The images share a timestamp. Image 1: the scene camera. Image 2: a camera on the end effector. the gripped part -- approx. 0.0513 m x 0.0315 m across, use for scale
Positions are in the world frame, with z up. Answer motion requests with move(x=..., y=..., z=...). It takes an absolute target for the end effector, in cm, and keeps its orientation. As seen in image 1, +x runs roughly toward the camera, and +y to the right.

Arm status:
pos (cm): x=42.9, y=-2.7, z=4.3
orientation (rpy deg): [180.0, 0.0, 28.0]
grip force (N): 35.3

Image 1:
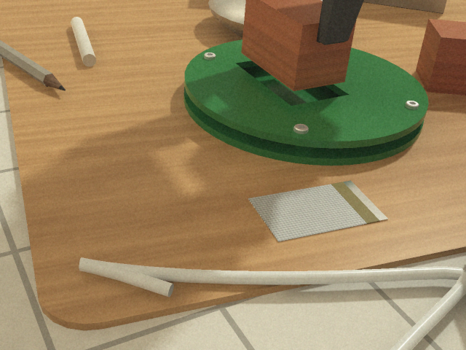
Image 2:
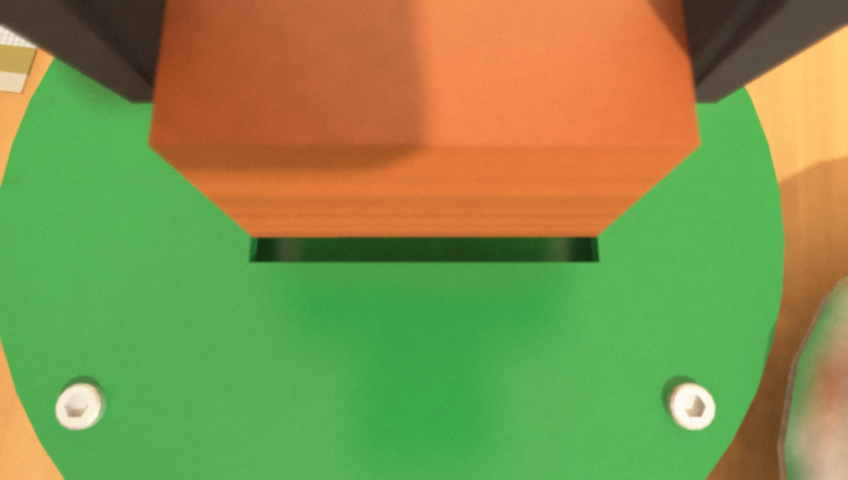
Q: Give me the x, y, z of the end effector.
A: x=42.9, y=-2.7, z=4.3
